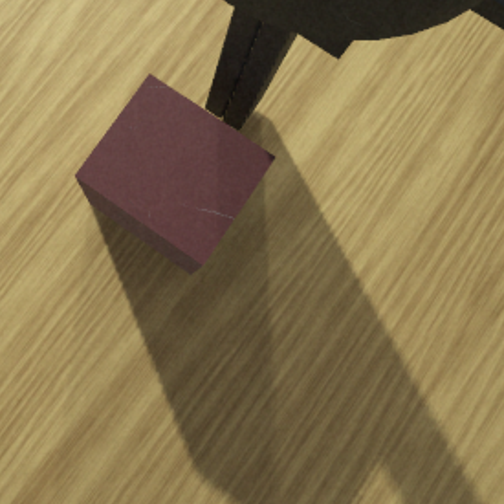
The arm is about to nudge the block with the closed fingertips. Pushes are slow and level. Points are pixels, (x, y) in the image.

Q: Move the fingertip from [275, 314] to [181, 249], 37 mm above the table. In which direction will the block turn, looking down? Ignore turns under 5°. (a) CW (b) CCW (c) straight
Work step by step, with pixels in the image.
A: In the image, it goes mostly left.
The center of mass is at [172, 183]. Projected to the push's height, it's at [173, 175].
The push's line passes below the center of mass.
Pushing left, below the center of mass, turns it clockwise.
Answer: a
